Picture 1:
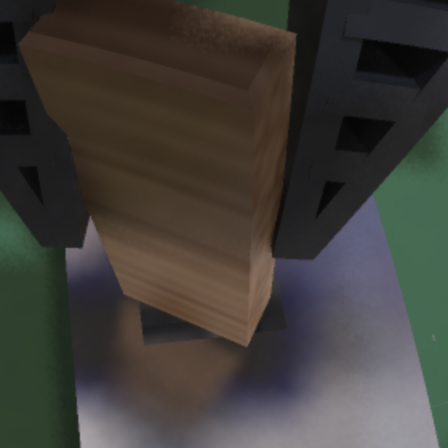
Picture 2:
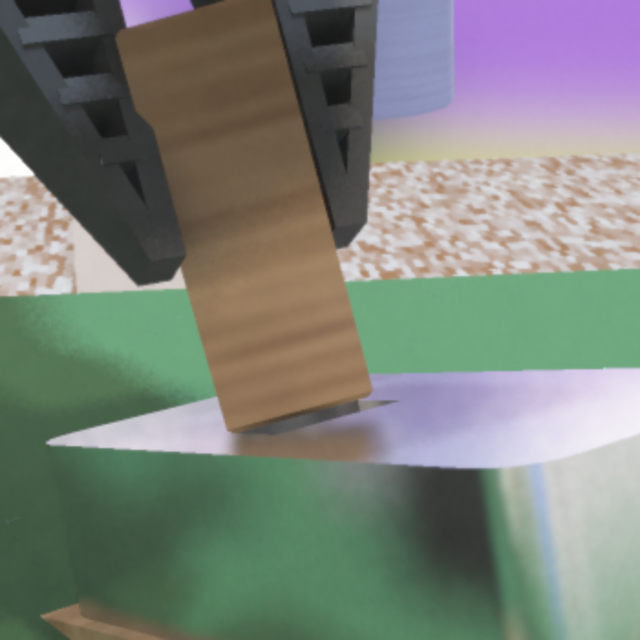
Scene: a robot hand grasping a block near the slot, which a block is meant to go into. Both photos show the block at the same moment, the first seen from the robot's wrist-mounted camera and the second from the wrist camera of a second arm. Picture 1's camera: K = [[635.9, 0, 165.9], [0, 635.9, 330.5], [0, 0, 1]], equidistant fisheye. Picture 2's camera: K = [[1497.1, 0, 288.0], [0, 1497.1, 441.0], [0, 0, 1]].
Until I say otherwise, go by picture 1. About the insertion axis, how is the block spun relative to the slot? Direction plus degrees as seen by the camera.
CW 34°
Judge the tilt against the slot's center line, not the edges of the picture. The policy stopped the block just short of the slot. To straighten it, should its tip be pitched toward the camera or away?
Its tip should be pitched toward the camera.
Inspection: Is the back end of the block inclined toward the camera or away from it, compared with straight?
The back end is inclined 2° toward the camera.
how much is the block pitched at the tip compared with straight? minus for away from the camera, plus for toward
-2°
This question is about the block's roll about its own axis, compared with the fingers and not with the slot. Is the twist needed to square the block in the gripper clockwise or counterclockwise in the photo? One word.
counterclockwise
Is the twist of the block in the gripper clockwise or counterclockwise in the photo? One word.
clockwise
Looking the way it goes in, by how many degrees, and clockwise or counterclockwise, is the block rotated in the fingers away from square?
It's rotated 24° clockwise away from square.
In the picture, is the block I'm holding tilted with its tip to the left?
No
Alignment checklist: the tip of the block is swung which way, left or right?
right
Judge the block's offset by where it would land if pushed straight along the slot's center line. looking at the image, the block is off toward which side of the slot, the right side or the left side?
the left side
